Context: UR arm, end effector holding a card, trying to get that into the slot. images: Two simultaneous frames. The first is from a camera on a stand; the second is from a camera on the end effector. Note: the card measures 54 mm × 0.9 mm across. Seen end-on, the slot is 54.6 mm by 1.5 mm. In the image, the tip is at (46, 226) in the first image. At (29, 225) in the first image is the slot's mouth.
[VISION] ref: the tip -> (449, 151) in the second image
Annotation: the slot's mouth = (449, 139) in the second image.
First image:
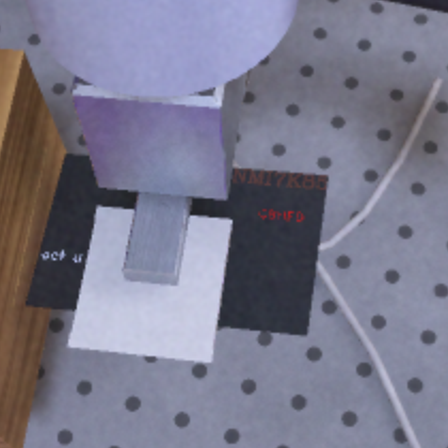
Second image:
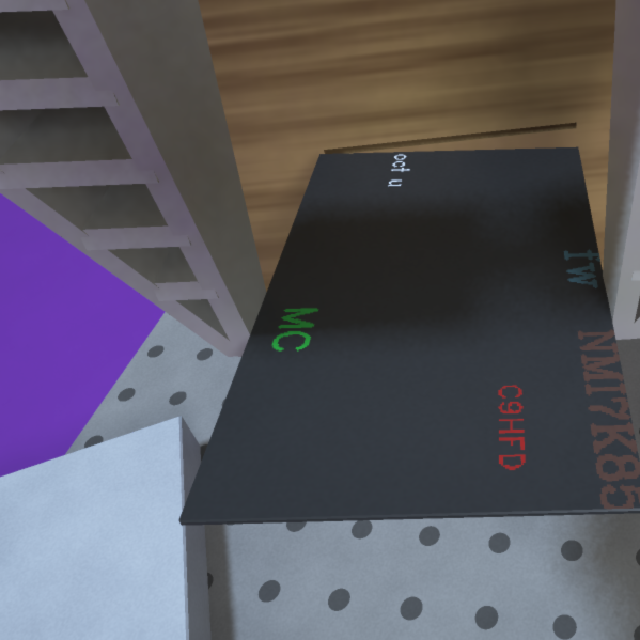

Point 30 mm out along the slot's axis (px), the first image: (123, 234)
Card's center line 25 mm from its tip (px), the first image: (122, 234)
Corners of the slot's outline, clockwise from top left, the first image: (45, 149), (46, 151), (13, 305), (12, 303)
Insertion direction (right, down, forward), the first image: [-0.99, -0.10, 0.09]
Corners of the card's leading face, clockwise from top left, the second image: (326, 153), (571, 146), (571, 150), (327, 157)
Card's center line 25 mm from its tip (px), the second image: (442, 219)
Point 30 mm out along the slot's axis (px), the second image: (447, 225)
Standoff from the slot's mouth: 5.2 mm
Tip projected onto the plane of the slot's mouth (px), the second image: (449, 138)
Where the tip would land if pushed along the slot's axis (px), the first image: (29, 225)
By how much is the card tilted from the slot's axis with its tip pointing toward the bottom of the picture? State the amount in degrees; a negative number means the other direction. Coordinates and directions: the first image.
0.3
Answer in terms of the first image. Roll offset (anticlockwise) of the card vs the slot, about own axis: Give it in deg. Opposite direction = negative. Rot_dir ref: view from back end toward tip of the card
-4.5
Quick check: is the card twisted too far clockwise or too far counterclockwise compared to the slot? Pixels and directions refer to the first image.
clockwise
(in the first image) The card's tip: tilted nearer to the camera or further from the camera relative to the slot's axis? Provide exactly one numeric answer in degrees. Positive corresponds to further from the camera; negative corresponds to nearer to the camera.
3.9
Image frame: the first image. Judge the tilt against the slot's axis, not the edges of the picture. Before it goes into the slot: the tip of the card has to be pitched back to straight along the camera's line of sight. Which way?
Toward the lens
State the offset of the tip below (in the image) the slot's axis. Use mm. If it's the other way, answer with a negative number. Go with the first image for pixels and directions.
0.0
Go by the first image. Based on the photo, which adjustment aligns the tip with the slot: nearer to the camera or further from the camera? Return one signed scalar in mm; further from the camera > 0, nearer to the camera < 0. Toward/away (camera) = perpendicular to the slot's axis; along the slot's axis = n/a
0.1
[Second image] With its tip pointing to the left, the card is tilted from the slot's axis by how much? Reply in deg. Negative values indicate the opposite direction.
-1.8
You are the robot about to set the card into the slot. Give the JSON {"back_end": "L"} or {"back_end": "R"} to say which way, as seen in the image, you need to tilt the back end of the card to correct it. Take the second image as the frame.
{"back_end": "R"}
